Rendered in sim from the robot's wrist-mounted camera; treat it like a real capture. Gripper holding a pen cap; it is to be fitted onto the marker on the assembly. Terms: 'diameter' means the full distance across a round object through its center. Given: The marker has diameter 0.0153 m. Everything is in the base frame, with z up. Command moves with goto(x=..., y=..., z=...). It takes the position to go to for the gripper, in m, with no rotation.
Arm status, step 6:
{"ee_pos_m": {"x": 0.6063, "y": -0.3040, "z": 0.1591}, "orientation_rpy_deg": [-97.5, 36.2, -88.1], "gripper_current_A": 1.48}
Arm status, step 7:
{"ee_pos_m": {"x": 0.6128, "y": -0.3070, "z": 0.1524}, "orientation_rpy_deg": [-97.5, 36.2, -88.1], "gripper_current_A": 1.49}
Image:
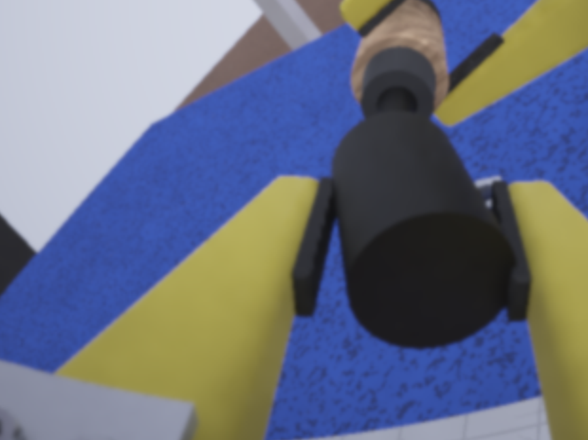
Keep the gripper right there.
goto(x=0.6128, y=-0.3070, z=0.1524)

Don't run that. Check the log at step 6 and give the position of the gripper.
{"x": 0.6063, "y": -0.3040, "z": 0.1591}
